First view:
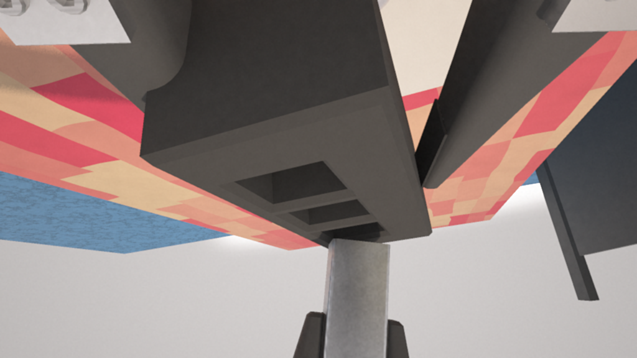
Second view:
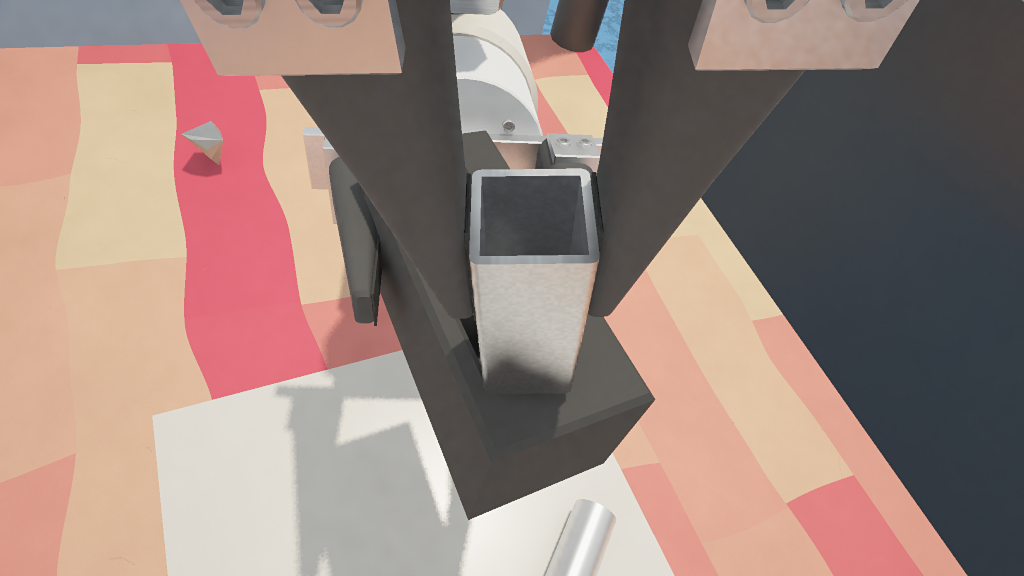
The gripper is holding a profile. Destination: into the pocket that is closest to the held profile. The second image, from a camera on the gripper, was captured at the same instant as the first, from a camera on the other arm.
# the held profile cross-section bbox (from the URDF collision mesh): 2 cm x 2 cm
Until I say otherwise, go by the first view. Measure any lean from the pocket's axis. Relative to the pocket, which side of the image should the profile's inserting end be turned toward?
Left
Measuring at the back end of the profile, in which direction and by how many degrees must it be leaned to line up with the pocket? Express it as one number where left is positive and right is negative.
-11.1°
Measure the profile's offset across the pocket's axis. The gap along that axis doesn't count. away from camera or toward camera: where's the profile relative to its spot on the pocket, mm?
away from camera, 6.6 mm
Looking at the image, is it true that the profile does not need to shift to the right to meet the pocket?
Yes
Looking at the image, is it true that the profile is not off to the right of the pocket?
No
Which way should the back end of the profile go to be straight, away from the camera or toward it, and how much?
Toward the camera, 2.8 degrees.
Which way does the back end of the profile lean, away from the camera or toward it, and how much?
Away from the camera, 2.8 degrees.
